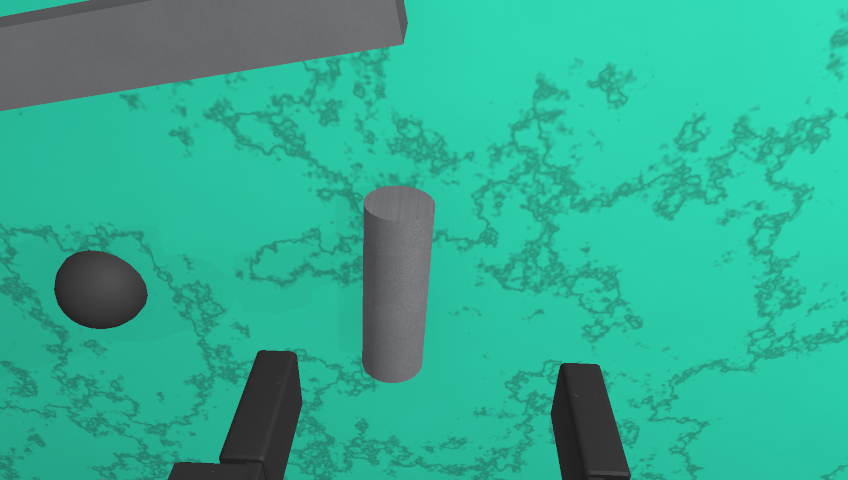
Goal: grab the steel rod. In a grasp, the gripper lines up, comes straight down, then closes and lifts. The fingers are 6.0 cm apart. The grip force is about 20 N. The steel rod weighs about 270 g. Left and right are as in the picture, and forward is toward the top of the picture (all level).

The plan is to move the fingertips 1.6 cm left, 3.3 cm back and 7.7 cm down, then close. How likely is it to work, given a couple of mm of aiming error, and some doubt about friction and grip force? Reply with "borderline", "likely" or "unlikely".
borderline
